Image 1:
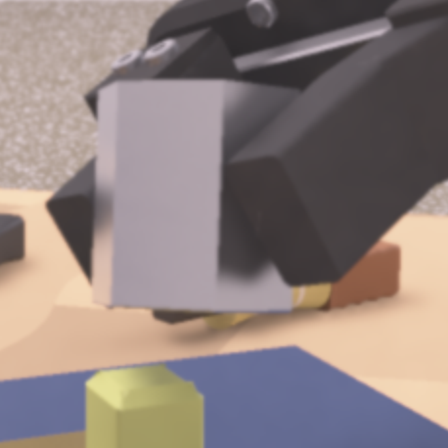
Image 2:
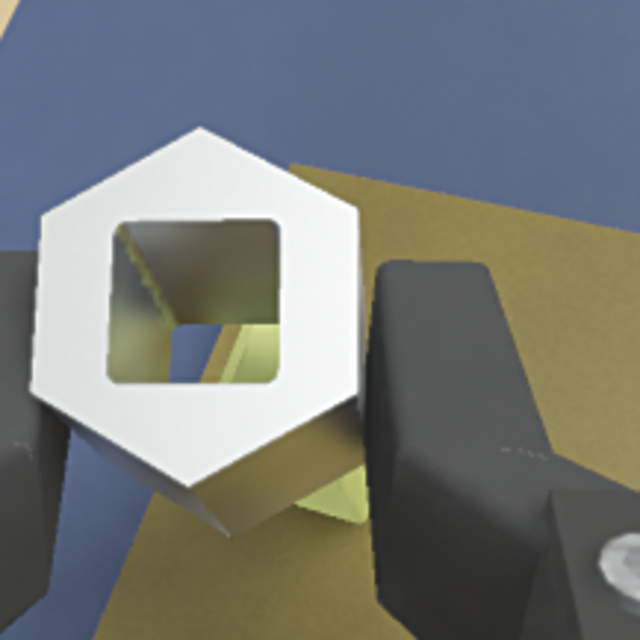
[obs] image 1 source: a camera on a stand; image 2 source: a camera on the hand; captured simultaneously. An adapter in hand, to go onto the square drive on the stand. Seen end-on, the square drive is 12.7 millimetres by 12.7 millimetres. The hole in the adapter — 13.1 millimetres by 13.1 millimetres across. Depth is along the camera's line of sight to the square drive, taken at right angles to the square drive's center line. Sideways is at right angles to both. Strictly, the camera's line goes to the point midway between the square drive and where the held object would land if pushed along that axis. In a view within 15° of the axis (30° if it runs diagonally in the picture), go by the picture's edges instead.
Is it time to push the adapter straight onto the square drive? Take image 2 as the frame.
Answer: Not yet. Tilt the adapter's upper end 2° left and 13° to the far side, pivoting on its bottom. Roll it 19° clockwise, as seen from its upper end. Shift the adapter 5 mm right and 5 mm to the far side. Then push it straight on.
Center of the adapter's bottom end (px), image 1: [189, 307]
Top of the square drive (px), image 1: [143, 376]
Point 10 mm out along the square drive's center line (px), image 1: [144, 305]
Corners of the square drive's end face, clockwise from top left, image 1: [94, 370], [163, 361], [195, 383], [122, 392]
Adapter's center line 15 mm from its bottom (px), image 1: [193, 197]
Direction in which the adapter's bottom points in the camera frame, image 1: [-0.03, 1.00, 0.03]
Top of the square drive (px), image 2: [279, 365]
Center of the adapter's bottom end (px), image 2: [236, 390]
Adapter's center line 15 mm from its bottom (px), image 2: [217, 350]
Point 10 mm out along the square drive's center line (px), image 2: [257, 323]
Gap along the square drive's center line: 9 mm
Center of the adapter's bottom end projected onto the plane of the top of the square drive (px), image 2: [258, 424]
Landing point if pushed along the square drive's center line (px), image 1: [188, 370]
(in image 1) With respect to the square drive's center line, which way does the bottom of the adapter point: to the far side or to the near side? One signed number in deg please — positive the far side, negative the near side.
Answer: -13
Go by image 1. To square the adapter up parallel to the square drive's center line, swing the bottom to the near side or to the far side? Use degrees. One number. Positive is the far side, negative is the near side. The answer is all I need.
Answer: 13
